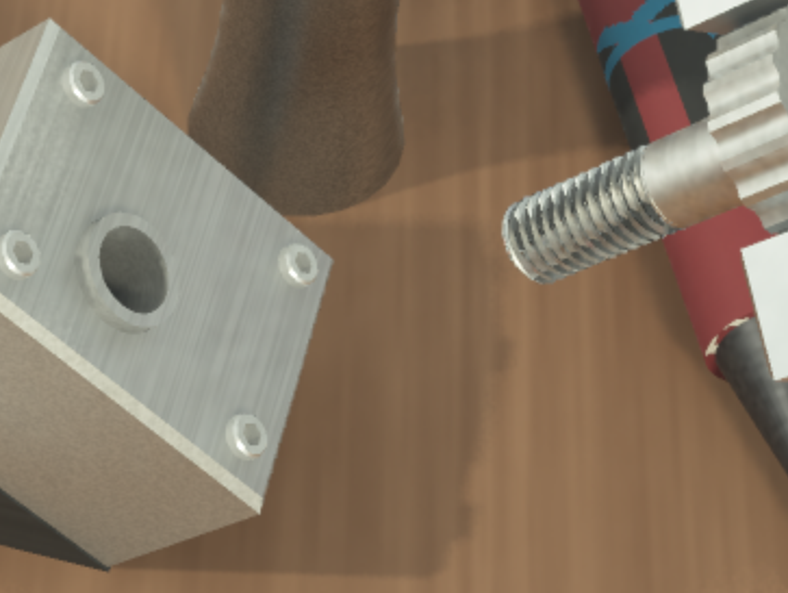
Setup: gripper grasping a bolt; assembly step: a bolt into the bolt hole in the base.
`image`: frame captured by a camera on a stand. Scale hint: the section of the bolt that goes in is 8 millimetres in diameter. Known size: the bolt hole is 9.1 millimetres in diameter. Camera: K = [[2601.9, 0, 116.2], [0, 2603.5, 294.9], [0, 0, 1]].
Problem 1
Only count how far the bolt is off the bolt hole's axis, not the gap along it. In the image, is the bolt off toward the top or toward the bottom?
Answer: Bottom
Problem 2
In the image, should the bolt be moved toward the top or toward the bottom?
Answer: Top
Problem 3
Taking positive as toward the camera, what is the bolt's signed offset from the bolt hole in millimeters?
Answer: -3 mm
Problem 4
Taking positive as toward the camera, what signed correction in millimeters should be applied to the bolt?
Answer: +3 mm
